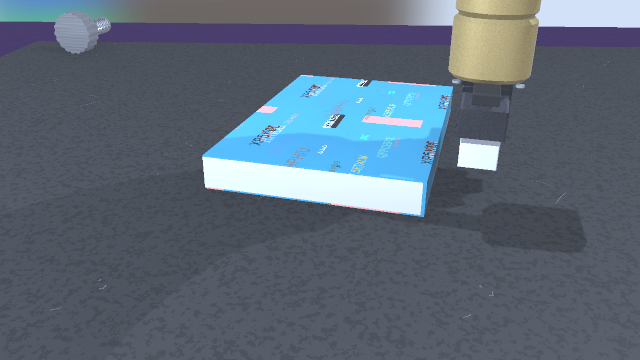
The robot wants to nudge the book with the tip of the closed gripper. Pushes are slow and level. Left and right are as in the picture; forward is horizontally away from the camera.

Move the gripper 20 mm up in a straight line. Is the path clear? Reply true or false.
true
